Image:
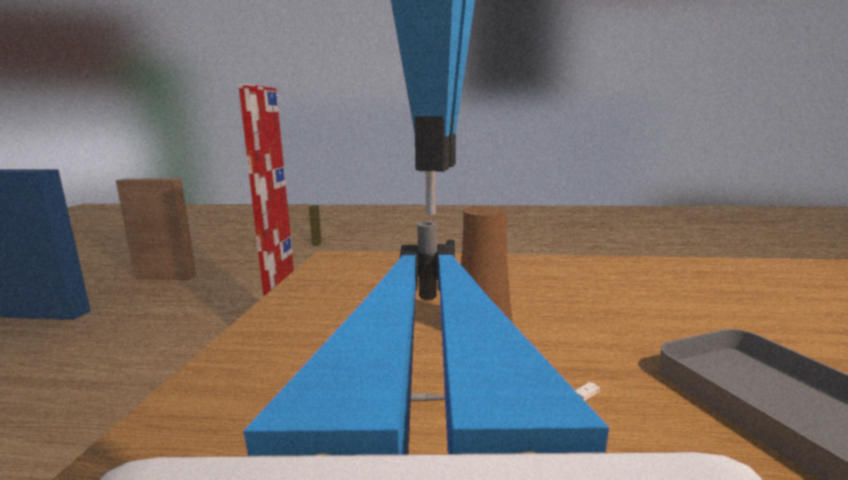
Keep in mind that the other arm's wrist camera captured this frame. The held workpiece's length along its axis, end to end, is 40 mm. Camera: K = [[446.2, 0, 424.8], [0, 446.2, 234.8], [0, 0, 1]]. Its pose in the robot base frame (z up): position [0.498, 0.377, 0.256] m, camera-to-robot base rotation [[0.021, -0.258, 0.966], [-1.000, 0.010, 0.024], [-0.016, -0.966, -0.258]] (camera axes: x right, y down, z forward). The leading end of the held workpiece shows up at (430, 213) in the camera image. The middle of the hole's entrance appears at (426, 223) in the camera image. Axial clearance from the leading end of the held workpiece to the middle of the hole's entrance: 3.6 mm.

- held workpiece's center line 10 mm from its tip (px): (430, 189)
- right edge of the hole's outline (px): (432, 223)
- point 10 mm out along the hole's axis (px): (426, 200)
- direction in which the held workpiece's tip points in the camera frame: [0.02, 0.96, 0.29]
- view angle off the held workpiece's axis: 76°
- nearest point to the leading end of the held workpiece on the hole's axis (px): (426, 215)
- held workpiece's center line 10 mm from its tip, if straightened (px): (430, 189)
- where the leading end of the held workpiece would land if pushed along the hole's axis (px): (430, 221)

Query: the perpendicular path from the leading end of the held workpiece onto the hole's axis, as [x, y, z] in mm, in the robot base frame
[-3.3, 1.7, -0.1]

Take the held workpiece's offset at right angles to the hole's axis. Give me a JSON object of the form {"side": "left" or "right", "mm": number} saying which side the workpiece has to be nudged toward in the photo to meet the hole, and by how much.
{"side": "left", "mm": 1.8}

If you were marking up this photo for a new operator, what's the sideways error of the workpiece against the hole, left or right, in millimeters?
Right, 1.8 mm

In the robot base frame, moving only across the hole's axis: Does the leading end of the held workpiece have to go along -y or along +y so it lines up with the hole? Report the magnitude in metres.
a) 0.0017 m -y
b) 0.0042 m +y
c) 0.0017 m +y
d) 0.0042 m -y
c

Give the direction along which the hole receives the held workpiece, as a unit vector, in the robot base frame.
[0.03, 0.00, -1.00]

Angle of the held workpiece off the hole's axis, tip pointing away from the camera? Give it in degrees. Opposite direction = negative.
0

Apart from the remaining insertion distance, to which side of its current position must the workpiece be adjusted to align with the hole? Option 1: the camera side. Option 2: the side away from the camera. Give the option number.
1

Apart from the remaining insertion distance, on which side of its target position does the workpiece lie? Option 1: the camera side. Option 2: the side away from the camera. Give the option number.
2
